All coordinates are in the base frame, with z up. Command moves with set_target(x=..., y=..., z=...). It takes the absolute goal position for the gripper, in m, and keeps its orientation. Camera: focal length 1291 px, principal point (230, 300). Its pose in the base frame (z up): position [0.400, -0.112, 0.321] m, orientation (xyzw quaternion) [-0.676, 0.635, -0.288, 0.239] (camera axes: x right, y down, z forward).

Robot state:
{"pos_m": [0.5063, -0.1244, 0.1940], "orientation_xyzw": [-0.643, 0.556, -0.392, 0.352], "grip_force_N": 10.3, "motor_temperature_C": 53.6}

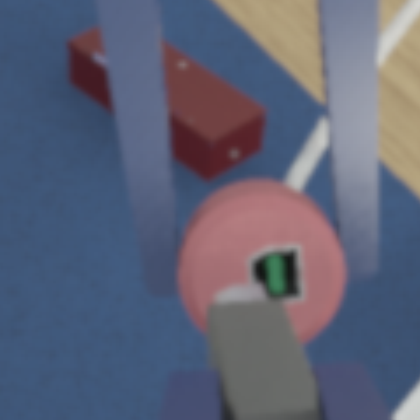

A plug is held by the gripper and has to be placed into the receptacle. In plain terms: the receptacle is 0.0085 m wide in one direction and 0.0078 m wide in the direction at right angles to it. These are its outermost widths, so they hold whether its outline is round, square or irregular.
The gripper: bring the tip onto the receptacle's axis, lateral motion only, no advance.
set_target(x=0.5073, y=-0.1310, z=0.1956)
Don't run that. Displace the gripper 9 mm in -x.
set_target(x=0.4973, y=-0.1244, z=0.1940)
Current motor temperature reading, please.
53.6 C
